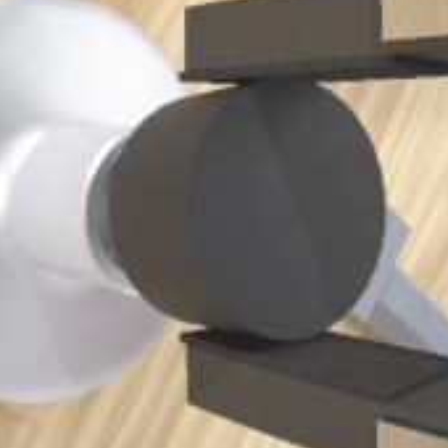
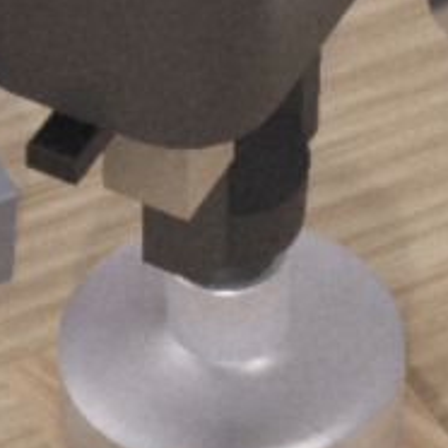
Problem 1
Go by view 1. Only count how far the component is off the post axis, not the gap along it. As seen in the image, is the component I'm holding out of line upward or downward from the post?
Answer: upward
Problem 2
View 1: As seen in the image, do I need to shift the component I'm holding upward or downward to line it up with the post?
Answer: downward
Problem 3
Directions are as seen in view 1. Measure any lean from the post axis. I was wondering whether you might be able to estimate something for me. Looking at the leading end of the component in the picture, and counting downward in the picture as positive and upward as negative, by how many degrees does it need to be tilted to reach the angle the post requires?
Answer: -4°
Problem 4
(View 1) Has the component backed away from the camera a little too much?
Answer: No
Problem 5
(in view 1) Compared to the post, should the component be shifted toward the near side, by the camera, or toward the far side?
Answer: Toward the far side, 2.1 mm.
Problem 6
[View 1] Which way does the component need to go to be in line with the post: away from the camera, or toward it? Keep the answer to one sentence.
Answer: It needs to go away from the camera.
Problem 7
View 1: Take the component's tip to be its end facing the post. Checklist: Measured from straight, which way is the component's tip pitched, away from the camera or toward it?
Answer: The tip is pitched 8° away from the camera.
